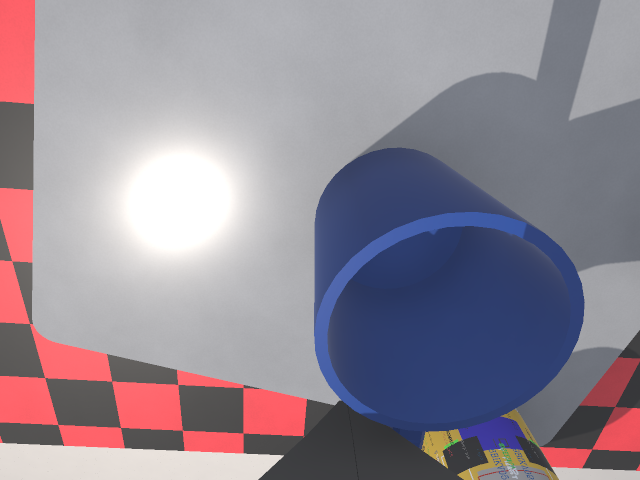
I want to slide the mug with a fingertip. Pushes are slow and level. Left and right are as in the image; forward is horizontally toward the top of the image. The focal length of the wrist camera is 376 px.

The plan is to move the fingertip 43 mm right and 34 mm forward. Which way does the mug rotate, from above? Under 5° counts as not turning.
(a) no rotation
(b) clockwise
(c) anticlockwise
c

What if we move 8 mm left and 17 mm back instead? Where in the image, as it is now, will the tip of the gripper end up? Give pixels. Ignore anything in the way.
(325, 435)

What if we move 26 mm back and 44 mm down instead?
(338, 373)

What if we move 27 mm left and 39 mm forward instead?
(272, 324)
